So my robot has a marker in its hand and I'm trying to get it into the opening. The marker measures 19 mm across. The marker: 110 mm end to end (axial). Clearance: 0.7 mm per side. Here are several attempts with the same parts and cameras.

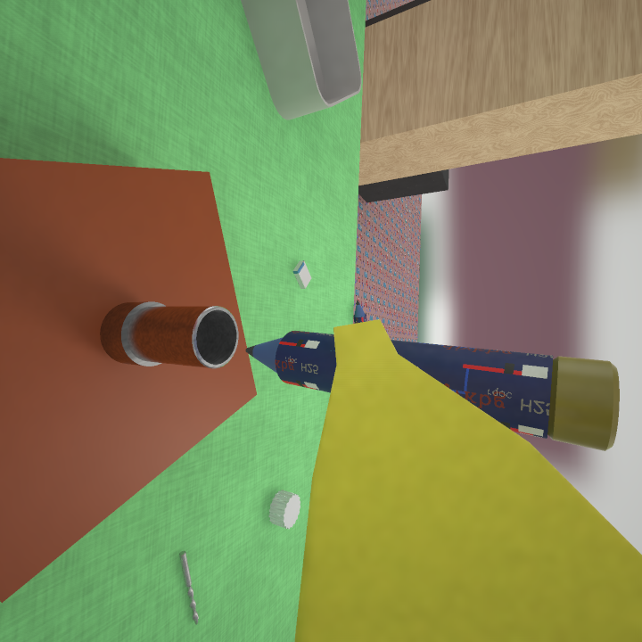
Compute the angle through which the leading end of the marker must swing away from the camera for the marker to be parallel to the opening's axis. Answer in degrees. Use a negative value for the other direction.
-6

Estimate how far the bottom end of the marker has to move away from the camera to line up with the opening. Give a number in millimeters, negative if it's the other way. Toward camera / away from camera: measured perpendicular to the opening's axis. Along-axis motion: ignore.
-11

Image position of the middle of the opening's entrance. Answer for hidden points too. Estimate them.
(217, 337)

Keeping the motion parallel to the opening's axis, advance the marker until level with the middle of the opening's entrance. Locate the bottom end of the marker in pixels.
(236, 349)

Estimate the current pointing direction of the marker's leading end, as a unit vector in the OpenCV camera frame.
[-0.82, -0.06, 0.56]

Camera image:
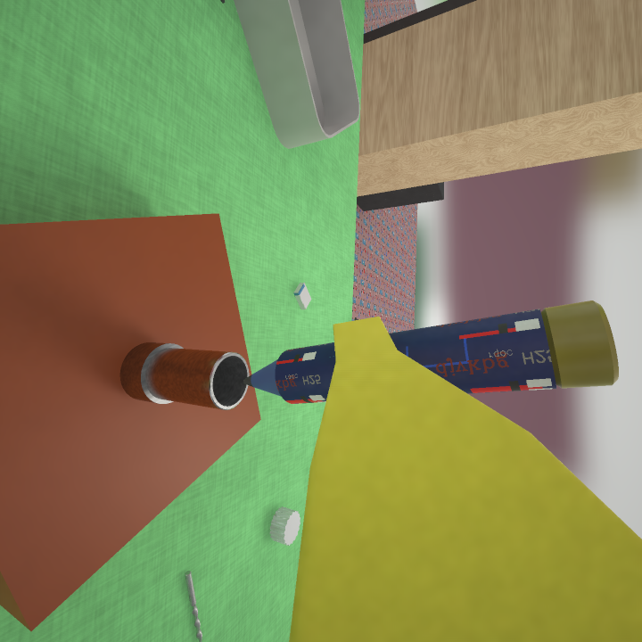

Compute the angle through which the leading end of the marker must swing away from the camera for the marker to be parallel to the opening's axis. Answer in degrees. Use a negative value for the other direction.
-6

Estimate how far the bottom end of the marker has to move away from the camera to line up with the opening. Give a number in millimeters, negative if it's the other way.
3

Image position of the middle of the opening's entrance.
(231, 380)

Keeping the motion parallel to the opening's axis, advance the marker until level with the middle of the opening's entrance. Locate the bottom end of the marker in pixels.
(226, 379)

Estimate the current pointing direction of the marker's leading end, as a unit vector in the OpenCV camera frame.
[-0.84, 0.17, 0.52]

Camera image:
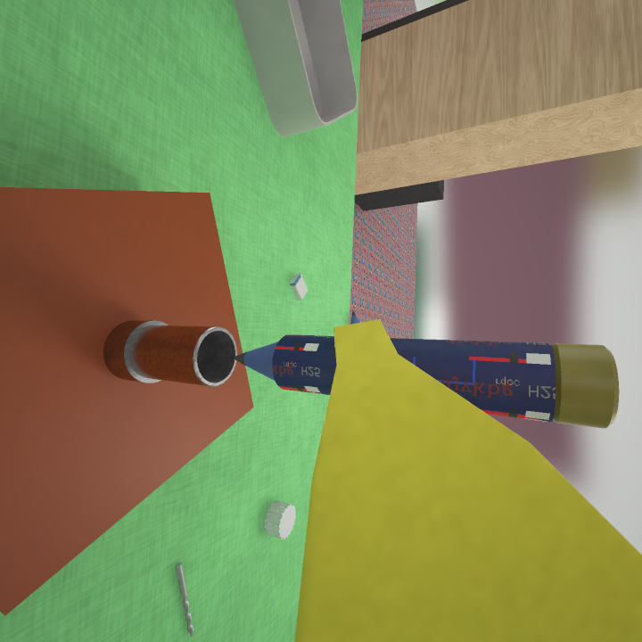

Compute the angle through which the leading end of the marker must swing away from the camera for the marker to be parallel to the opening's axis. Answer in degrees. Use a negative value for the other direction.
0

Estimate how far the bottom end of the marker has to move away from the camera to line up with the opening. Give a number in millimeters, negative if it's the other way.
0

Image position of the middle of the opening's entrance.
(217, 356)

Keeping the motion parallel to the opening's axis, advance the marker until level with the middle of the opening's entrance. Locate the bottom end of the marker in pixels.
(217, 356)

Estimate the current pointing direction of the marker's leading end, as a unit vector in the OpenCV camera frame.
[-0.89, -0.01, 0.46]

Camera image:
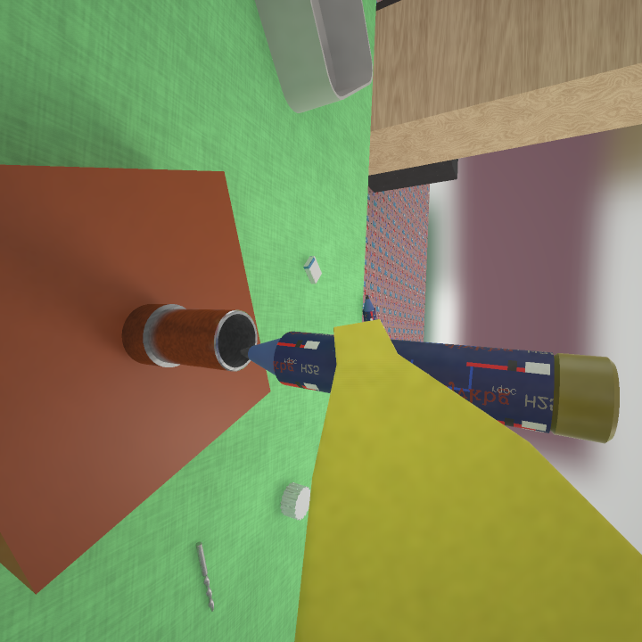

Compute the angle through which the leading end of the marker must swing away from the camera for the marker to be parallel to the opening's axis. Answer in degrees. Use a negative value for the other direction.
-2

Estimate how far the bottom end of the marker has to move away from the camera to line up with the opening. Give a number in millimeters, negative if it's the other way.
-3

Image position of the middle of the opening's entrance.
(238, 340)

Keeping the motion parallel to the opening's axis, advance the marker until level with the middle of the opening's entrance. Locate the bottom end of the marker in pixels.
(241, 351)

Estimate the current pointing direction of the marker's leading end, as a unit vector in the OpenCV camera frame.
[-0.86, -0.05, 0.51]

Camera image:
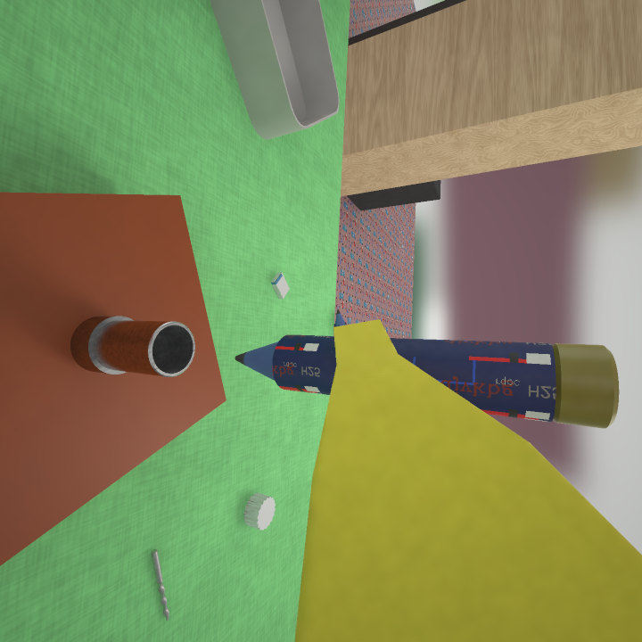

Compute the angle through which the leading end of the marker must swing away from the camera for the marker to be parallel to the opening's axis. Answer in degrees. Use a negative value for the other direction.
0

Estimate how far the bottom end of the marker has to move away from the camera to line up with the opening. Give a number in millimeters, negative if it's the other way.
-1

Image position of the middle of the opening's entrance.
(174, 349)

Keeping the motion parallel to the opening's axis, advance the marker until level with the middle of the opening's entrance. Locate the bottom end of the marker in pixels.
(175, 353)

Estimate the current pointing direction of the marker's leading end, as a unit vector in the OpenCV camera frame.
[-0.89, -0.01, 0.46]
